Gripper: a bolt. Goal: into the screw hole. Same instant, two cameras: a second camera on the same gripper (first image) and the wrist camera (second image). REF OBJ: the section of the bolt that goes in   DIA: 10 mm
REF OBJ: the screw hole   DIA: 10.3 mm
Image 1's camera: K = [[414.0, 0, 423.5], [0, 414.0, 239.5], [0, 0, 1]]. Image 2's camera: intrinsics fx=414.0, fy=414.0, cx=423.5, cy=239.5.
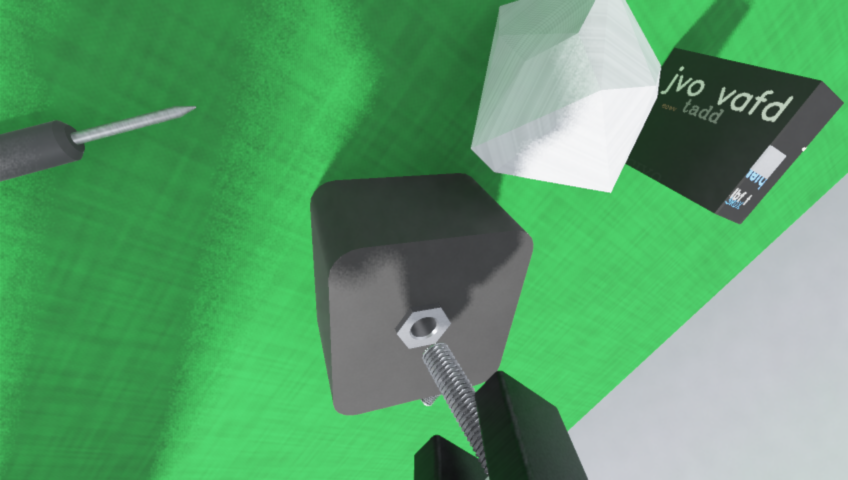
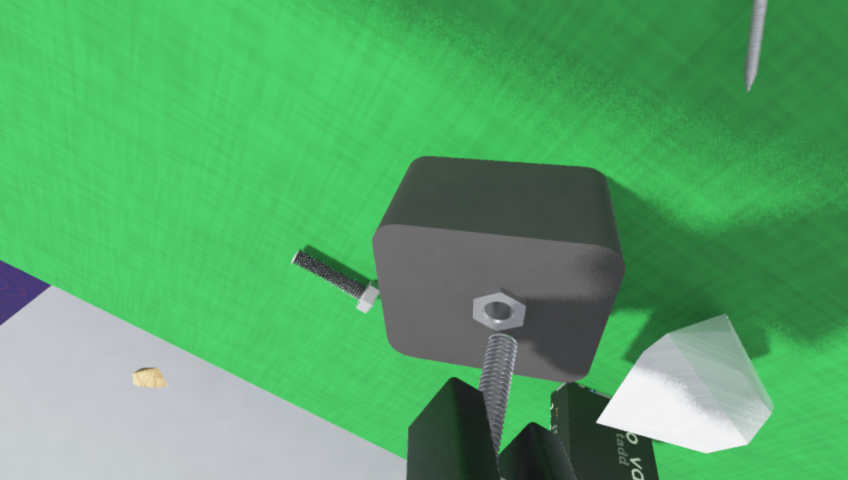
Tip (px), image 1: (434, 351)
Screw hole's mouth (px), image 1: (424, 328)
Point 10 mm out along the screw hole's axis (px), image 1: (433, 348)
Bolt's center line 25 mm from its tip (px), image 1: (471, 414)
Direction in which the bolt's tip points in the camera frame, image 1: [-0.43, -0.58, 0.69]
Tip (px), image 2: (503, 340)
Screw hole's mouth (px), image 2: (498, 312)
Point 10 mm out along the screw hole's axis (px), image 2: (495, 333)
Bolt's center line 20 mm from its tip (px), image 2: (492, 396)
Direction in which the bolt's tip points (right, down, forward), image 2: [0.29, -0.70, 0.65]
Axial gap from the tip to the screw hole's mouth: 14 mm
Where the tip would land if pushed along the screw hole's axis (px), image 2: (506, 310)
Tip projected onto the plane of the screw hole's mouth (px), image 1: (421, 324)
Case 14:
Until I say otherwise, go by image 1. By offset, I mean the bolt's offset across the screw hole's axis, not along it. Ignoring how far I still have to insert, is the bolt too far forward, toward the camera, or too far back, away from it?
It's too far forward.
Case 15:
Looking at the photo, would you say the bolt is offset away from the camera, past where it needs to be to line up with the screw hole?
No
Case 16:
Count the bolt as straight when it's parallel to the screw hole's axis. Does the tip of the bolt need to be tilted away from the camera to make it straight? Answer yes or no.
yes
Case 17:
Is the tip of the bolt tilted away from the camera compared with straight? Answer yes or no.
no
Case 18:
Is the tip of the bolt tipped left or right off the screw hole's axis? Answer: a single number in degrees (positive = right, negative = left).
-5
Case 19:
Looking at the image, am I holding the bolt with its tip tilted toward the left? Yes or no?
Yes
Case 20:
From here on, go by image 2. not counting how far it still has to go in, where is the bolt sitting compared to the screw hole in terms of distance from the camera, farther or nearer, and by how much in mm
nearer, 1 mm
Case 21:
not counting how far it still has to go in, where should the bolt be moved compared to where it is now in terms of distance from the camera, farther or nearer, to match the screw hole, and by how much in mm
farther, 1 mm
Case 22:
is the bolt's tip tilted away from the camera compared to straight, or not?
no
